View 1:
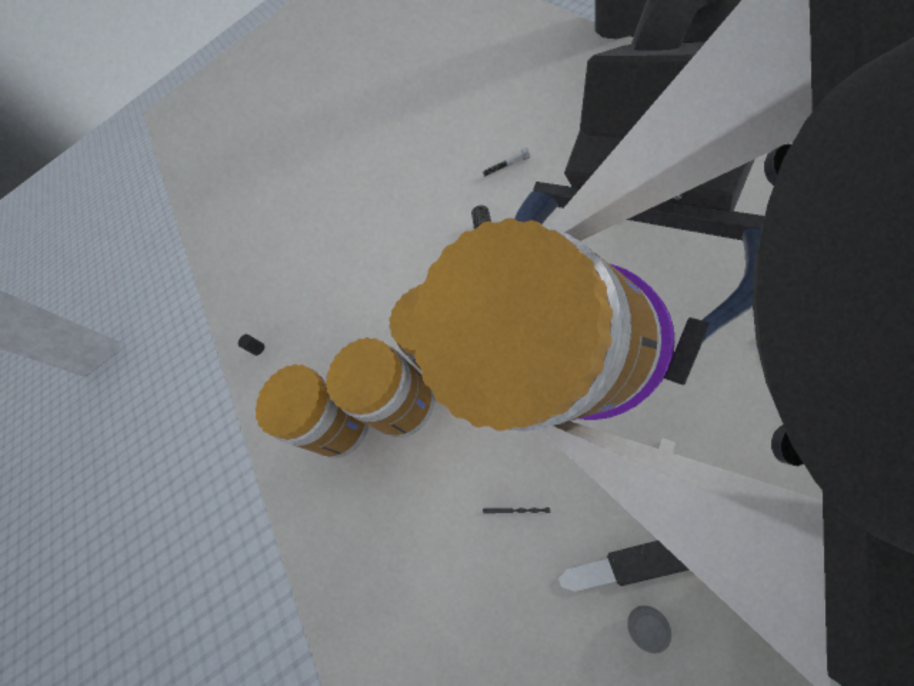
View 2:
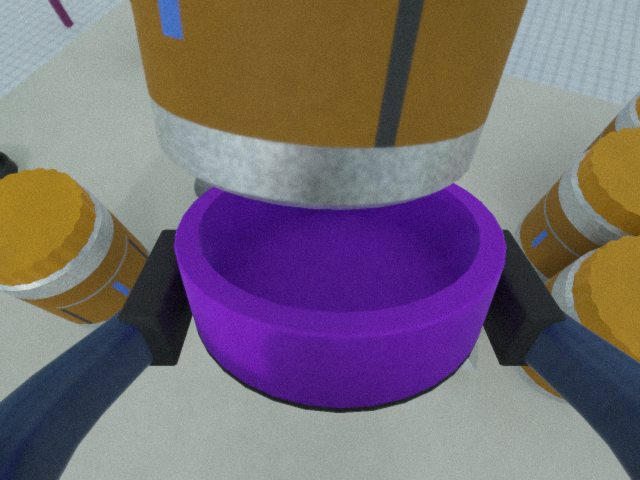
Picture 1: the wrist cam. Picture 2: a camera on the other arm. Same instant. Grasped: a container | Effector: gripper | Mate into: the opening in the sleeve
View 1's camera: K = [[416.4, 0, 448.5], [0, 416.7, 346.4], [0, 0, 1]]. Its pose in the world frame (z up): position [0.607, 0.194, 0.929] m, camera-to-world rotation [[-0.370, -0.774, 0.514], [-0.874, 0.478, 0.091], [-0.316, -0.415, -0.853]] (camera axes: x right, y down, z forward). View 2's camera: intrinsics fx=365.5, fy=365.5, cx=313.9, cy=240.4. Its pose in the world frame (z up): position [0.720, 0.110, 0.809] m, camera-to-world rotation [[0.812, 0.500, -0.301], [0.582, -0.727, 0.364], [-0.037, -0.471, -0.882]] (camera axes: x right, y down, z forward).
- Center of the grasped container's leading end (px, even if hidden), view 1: (582, 340)
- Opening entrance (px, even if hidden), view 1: (582, 340)
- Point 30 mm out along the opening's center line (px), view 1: (565, 340)
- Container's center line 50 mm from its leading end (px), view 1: (538, 332)
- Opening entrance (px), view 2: (336, 214)
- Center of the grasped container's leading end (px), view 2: (316, 136)
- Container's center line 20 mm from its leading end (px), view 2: (324, 33)
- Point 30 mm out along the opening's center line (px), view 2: (339, 91)
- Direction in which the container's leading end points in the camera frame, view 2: [-0.07, 0.80, 0.59]
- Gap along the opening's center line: 20.9 mm
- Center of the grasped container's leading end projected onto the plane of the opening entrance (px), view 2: (317, 218)
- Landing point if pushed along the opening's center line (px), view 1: (593, 341)

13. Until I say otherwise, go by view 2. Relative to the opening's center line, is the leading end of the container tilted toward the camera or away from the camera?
Away

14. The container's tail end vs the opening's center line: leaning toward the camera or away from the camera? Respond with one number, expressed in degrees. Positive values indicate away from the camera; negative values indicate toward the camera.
-1.6

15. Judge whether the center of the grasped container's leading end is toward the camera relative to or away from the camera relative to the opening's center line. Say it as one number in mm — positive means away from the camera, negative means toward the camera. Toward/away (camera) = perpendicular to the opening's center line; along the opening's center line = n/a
-1.8

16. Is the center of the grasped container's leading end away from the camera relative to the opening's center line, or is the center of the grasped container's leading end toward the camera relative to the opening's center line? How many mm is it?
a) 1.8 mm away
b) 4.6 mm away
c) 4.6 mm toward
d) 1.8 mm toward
d

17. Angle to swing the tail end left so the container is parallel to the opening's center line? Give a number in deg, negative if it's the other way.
4.8

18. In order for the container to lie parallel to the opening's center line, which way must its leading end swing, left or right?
Right
